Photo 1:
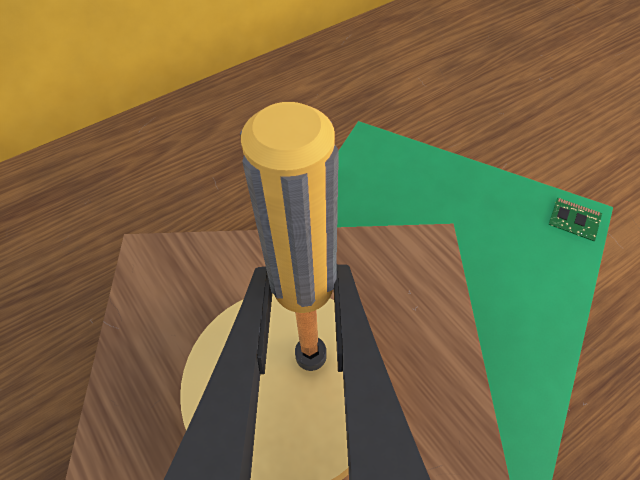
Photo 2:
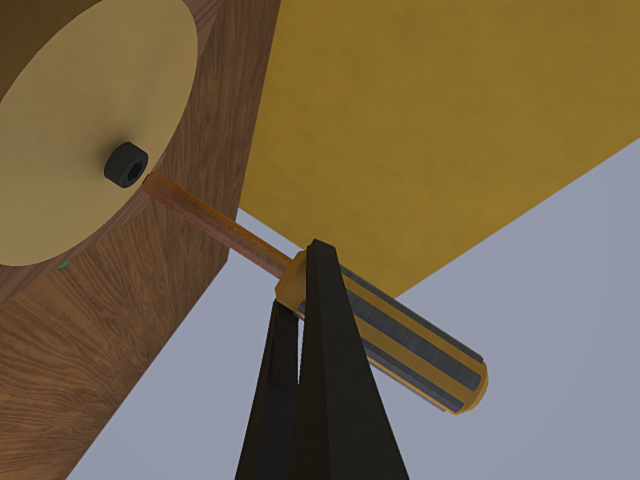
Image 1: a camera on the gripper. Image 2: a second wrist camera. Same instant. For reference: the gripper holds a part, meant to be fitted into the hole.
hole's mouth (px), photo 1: x=310, y=350
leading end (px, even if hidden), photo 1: x=309, y=347
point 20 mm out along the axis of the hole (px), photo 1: x=308, y=333
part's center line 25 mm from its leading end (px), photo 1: x=307, y=325
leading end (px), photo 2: x=148, y=179
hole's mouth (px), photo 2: x=135, y=170
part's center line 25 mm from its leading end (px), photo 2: x=209, y=219
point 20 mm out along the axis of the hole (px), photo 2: x=184, y=202
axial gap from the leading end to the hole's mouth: 5.6 mm
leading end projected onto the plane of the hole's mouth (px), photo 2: x=134, y=170
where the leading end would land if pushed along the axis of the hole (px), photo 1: x=310, y=351

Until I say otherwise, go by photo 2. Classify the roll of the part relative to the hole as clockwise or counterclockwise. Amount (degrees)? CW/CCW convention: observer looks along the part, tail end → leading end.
0°

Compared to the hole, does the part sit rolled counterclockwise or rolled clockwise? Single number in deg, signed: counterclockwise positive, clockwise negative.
0

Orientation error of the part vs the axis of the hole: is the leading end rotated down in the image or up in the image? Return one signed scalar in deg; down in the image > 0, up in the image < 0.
0
